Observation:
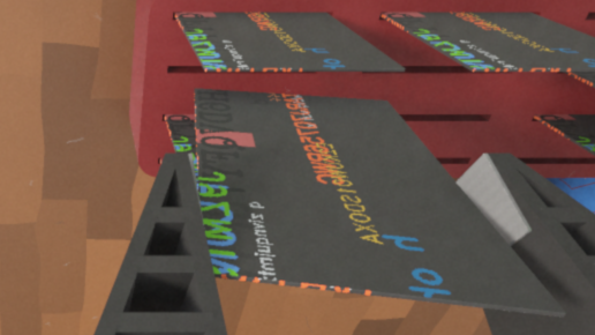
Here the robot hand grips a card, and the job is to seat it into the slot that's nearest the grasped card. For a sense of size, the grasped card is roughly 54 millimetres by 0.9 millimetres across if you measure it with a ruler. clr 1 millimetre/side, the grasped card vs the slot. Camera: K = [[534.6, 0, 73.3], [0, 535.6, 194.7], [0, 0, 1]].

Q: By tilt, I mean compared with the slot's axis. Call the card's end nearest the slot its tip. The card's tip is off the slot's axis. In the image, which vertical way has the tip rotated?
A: Down
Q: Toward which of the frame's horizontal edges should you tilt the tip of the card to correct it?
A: Toward the top edge
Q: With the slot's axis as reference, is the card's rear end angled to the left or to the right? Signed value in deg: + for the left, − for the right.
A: +9.9
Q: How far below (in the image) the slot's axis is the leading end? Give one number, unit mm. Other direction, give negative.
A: -9.2
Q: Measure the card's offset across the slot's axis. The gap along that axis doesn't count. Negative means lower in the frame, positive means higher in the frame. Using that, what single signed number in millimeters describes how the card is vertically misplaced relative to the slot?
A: +9.2 mm
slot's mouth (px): [242, 69]
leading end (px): [287, 95]
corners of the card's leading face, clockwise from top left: [199, 88], [381, 99], [380, 102], [198, 91]
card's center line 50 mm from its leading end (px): [325, 180]
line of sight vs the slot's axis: 26.8 degrees
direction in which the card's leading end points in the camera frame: [0.17, -0.52, 0.83]
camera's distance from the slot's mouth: 21.4 cm
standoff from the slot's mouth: 44.5 mm
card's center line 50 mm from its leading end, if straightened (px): [364, 189]
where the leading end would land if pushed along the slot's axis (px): [247, 45]
